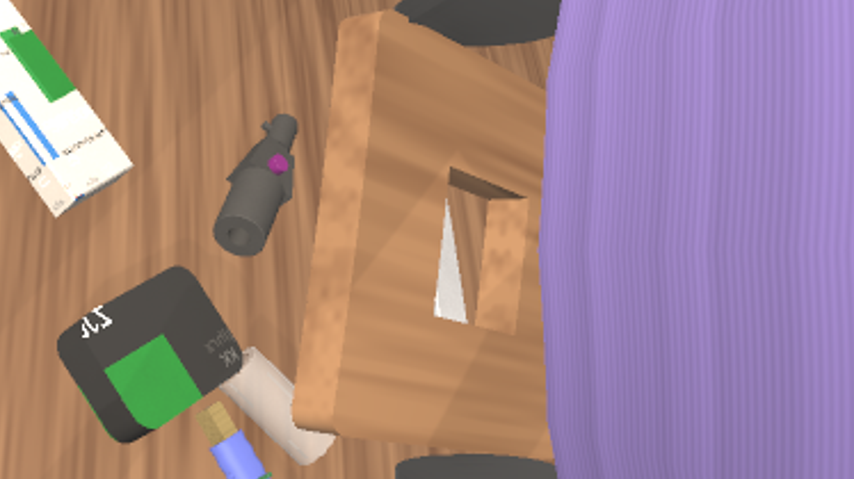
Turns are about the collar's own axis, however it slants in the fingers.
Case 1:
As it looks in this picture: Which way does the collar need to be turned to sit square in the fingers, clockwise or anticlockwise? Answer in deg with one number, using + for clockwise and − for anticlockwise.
-11
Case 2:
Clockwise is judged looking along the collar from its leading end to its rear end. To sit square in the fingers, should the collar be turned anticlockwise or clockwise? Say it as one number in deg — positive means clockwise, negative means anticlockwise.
11
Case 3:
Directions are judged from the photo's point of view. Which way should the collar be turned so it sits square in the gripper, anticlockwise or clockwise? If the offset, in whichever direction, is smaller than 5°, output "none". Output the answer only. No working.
Anticlockwise
